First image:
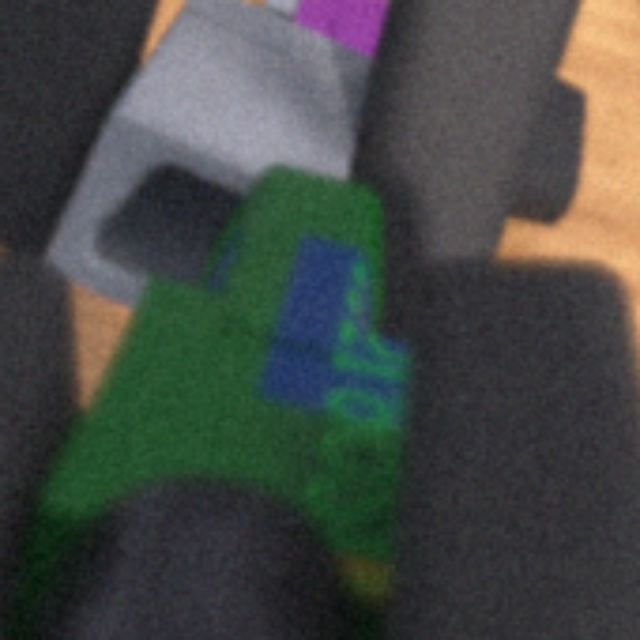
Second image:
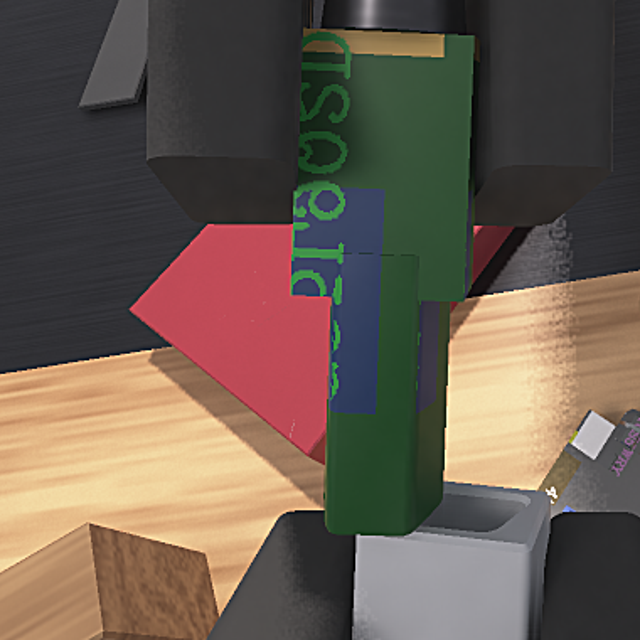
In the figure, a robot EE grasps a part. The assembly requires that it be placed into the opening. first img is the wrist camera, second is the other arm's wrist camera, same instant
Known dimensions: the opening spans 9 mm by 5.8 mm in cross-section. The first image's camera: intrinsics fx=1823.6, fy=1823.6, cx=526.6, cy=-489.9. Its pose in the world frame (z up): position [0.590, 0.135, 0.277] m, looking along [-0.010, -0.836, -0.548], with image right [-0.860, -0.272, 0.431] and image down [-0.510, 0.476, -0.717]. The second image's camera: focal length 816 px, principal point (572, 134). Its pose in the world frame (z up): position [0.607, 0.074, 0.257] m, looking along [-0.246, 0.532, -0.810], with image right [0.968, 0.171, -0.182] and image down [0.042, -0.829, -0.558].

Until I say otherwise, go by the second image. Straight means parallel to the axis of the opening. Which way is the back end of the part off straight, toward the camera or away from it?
Toward the camera, by 2°.

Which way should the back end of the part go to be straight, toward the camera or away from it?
Away from the camera, by 2°.

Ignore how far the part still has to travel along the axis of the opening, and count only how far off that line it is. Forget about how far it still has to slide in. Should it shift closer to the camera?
No

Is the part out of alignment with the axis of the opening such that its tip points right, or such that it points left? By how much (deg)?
0°

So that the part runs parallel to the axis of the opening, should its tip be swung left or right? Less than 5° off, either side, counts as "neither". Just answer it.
neither

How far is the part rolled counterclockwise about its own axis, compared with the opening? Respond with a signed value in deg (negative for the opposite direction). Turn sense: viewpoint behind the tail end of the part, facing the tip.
9

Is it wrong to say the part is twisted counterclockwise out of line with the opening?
No

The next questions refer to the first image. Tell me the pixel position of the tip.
(310, 226)

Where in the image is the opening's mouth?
(190, 239)

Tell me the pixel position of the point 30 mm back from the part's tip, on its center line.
(217, 564)

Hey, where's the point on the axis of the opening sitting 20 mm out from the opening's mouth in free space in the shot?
(98, 450)

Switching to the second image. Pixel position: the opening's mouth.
(459, 507)

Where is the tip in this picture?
(376, 516)

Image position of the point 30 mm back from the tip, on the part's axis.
(392, 90)

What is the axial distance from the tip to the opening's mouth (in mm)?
0.2 mm

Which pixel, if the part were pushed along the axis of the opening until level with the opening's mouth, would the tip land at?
(376, 519)

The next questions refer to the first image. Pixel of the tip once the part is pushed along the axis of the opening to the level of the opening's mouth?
(310, 224)
